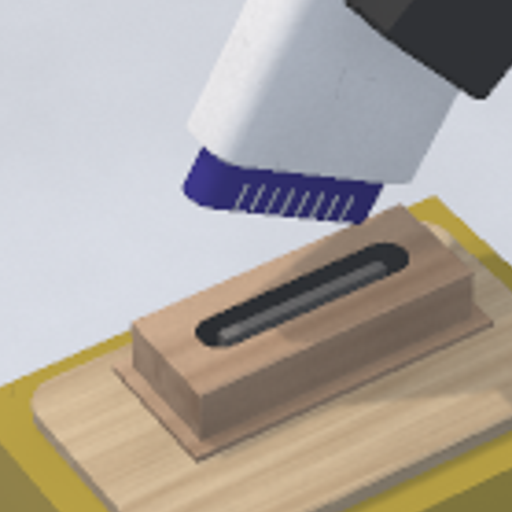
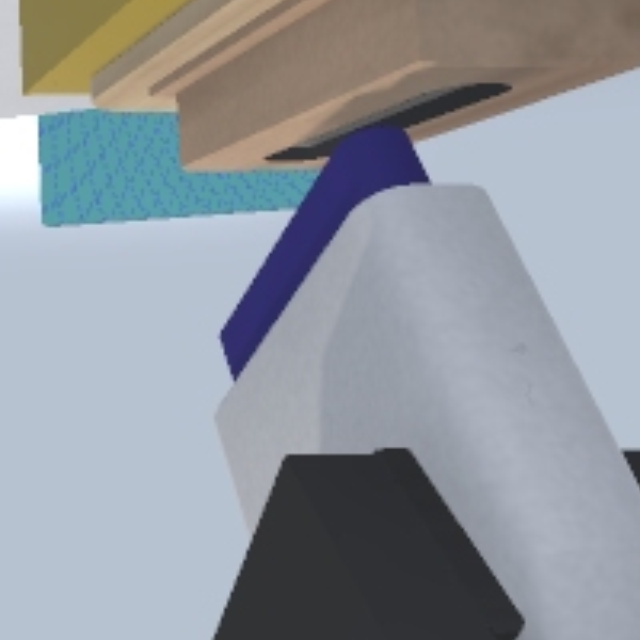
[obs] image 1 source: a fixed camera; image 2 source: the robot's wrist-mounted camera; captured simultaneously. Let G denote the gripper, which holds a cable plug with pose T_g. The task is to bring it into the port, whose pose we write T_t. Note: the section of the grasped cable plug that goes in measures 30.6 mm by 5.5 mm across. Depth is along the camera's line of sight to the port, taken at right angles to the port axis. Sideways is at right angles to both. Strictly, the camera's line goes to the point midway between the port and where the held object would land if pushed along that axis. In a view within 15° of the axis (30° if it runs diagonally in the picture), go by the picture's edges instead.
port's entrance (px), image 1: (303, 294)
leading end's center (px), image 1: (274, 206)
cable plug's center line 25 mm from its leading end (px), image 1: (362, 32)
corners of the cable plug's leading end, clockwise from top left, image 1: (175, 184), (346, 203), (370, 226), (199, 208)
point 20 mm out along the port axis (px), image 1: (305, 172)
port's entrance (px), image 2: (371, 128)
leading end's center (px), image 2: (303, 246)
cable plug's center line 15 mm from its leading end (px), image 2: (363, 401)
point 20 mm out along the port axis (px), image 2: (387, 363)
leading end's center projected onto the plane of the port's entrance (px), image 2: (295, 129)
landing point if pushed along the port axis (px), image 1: (274, 266)

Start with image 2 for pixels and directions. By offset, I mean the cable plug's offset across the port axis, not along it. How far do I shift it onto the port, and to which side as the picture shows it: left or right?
5.7 mm to the right

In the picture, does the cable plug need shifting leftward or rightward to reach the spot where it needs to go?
It needs shifting rightward.

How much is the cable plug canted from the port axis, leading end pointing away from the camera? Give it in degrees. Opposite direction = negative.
+27

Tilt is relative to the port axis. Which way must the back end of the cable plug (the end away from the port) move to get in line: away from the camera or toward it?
Away from the camera

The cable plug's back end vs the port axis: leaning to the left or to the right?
right

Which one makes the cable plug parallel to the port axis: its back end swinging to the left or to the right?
left

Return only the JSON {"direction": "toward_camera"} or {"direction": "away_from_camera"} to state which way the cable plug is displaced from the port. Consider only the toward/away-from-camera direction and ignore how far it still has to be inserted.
{"direction": "toward_camera"}

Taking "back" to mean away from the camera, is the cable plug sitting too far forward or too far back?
too far forward

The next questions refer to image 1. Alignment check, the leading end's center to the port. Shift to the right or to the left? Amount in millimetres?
right, 3.7 mm

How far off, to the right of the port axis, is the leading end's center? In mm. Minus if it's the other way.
-3.7
